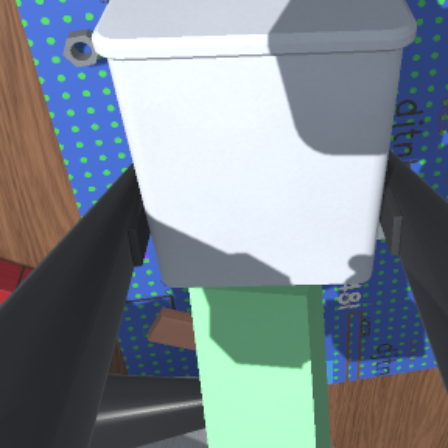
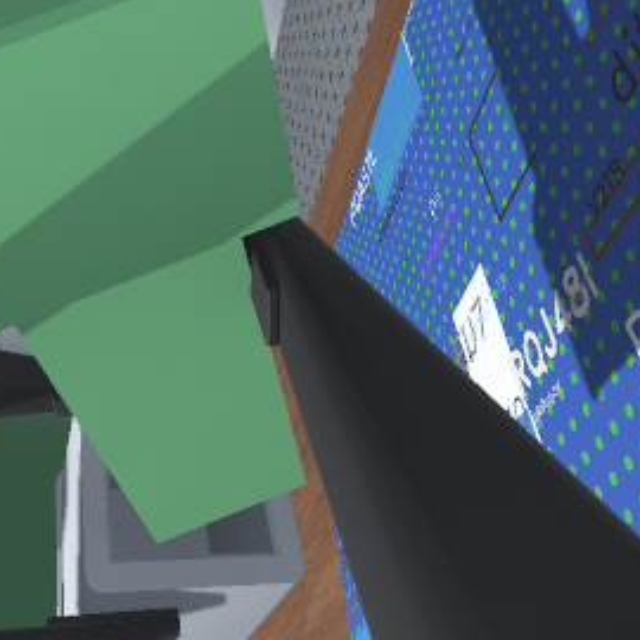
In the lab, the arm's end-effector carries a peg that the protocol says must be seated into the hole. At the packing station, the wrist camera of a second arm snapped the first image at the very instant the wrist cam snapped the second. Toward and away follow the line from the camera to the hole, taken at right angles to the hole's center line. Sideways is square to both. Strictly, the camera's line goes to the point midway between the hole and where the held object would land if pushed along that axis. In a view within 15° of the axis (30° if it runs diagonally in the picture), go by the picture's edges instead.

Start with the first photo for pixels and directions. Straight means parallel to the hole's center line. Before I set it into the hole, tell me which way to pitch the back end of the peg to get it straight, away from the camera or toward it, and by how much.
Away from the camera by 22°
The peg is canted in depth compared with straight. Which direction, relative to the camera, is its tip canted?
Away from the camera
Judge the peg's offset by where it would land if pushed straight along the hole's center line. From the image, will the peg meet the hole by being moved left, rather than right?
No
